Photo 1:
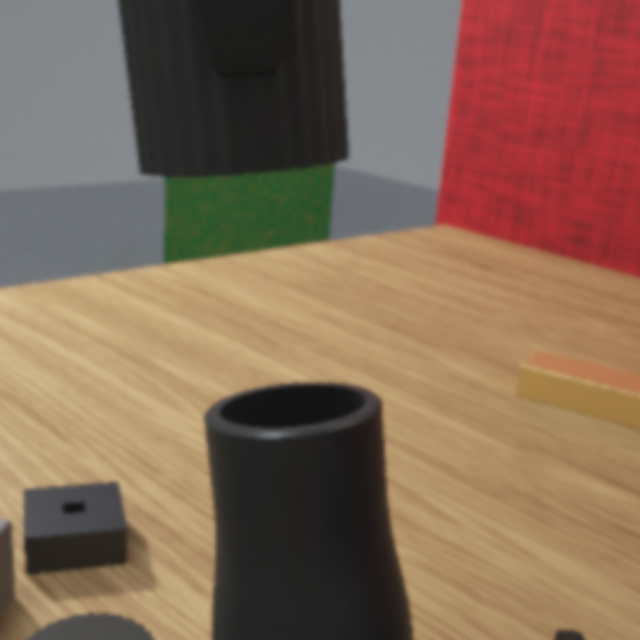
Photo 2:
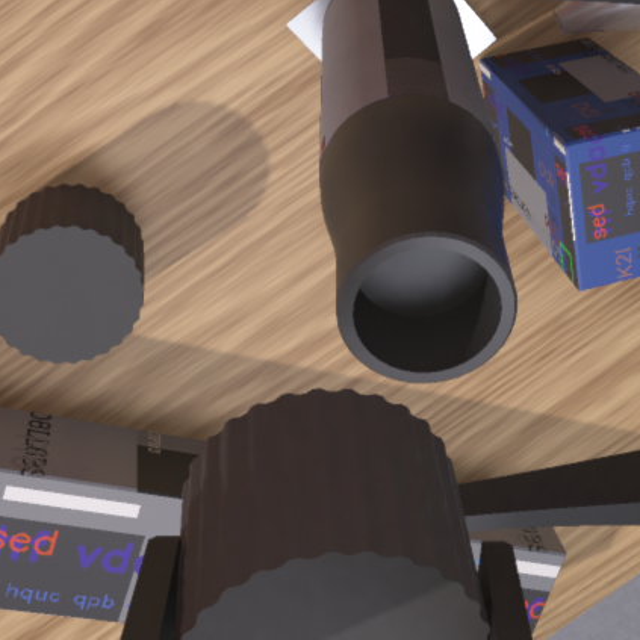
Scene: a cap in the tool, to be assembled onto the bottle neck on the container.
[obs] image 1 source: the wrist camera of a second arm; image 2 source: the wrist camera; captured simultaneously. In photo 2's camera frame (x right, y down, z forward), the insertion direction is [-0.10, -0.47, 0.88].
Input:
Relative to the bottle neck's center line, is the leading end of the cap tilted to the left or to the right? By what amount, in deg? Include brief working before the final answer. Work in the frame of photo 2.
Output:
Leading end at (321, 496)
20 mm back along its center line: (331, 621)
If it were straight, that would be at (319, 621)
The difference has a component of 11.4 px to the right
At about 9.05 px/mm, that's 11.4 / 9.05 = 1.3 mm
Its back end leans asin(1.3 / 20) = 4° that way, so its leading end points to the left
So: 4° left

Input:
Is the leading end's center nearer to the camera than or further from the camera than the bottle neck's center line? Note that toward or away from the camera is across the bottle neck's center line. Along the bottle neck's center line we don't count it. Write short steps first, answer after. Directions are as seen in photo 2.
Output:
Photo 2: leading end at (321, 496), bottle neck at (427, 312)
Photo 1: leading end at (245, 164), bottle neck at (292, 404)
Let g be the gap along the axis, d the offset away from photo 2's camera, and s the offset to the right in photo 2
s ≈ -16.1 mm
In photo 2 it looks 21.2 mm out along the axis: 0.56 g + 0.82 d + 0.06 s = 21.2
In photo 1 it looks 39.8 mm out along the axis: 0.96 g - 0.05 d - 0.28 s = 39.8
Solving: g = 36.9 mm, d = 1.9 mm
So: Further

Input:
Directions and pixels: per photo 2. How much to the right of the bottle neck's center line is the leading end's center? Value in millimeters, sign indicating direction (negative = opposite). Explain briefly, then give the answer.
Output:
Leading end at (321, 496), bottle neck at (427, 312)
Gap along the axis ≈ 36.9 mm
Pushed straight on, it lands at (322, 328)
Its miss has a component of 105.8 px to the left
Scale that way ≈ 6.55 px/mm
Offset = 105.8 / 6.55 = 16.2 mm
So: -16.2

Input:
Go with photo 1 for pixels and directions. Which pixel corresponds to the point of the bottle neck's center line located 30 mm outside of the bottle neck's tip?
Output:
(276, 211)

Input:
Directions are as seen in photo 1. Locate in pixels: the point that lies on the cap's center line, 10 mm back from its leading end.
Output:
(239, 101)

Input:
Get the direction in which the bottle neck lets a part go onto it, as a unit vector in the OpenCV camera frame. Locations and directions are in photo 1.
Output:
[0.07, 0.97, 0.23]

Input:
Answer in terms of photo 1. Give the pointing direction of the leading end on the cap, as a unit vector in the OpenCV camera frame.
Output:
[0.06, 0.95, 0.30]

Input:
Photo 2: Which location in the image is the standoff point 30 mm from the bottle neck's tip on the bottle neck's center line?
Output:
(443, 440)

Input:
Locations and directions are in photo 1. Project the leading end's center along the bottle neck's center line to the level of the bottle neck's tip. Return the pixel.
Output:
(265, 381)

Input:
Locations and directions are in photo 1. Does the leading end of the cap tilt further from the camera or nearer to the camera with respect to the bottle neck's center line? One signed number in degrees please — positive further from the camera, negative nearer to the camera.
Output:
4

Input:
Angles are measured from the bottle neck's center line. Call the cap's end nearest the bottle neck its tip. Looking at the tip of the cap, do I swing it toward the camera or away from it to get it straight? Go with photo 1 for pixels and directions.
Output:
Toward
